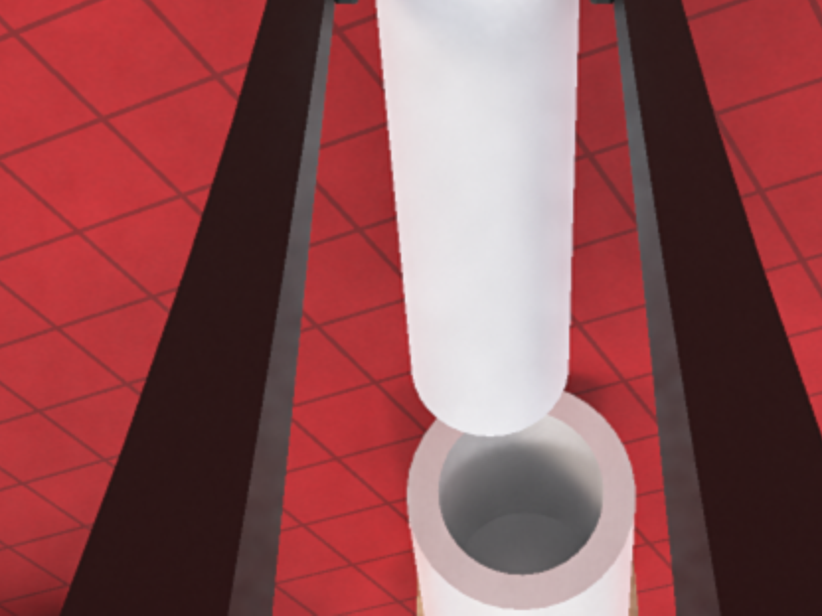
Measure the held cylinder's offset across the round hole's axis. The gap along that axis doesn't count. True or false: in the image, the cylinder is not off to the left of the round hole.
False

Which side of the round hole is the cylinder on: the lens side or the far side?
the far side

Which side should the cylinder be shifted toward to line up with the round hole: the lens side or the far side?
the lens side
